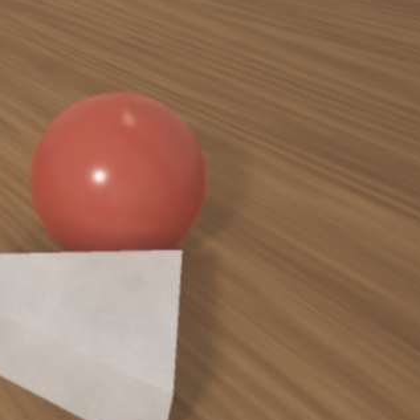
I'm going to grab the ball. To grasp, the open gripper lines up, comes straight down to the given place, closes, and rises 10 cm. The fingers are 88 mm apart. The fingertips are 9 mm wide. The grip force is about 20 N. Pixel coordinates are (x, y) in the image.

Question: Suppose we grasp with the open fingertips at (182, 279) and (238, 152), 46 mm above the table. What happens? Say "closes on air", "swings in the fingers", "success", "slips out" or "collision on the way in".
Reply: closes on air
